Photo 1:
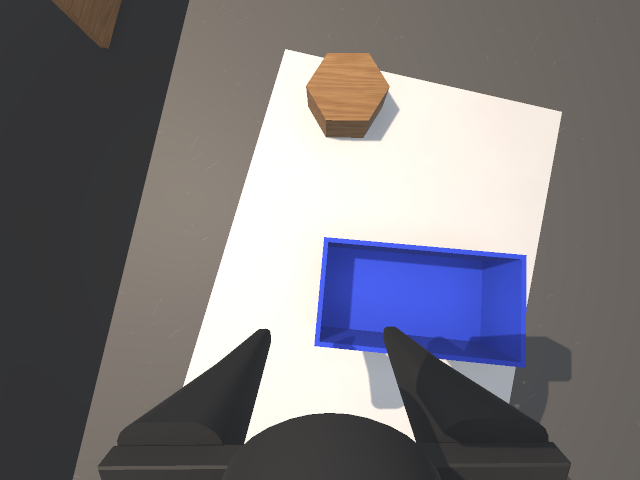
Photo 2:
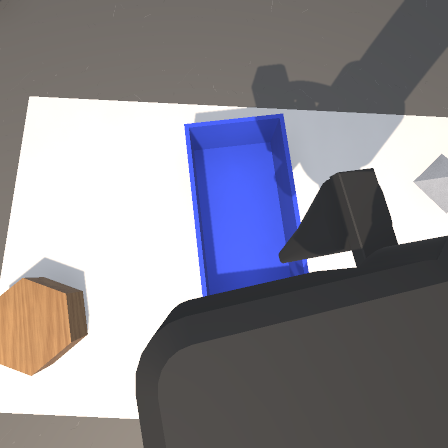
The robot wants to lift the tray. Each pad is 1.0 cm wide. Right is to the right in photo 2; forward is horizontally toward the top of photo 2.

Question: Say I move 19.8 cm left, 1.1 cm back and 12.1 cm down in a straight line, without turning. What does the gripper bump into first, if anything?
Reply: The hexagonal block
